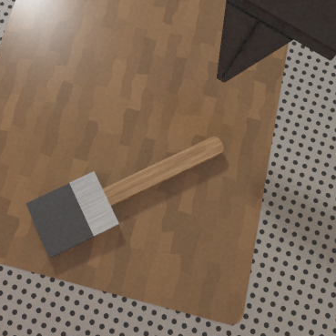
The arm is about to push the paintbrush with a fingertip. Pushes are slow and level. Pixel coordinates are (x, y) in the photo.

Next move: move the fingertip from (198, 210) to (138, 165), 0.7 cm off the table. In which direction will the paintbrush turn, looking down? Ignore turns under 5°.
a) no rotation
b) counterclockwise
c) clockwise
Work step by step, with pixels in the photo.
In the photo, it goes mostly left.
The center of mass is at (108, 197).
The push's line passes above the center of mass.
Pushing left, above the center of mass, turns it counterclockwise.
Answer: b
